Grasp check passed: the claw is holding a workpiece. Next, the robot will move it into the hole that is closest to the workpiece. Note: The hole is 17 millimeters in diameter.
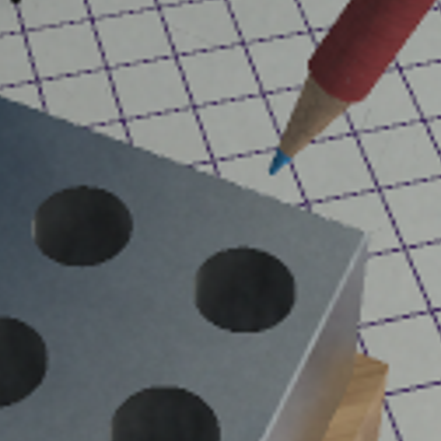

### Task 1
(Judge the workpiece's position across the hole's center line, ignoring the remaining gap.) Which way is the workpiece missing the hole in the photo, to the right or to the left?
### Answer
It's missing it to the right.
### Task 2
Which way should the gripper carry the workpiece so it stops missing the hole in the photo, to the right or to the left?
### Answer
It should carry it to the left.
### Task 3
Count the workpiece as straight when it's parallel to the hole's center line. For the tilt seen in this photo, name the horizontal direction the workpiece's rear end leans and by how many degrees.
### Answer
Right, 25°
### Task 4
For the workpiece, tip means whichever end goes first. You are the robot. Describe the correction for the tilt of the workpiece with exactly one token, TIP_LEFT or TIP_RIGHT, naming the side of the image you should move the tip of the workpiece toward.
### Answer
TIP_RIGHT
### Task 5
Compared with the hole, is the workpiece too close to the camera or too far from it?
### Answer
Too close
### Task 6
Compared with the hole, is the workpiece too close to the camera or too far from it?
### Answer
Too close
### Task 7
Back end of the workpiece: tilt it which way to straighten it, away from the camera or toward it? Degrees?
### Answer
Toward the camera, 9°
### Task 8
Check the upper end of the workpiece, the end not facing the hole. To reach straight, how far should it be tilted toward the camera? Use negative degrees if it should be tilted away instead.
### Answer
9°
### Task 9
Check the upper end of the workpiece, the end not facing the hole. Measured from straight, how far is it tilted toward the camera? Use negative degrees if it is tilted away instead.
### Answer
-9°
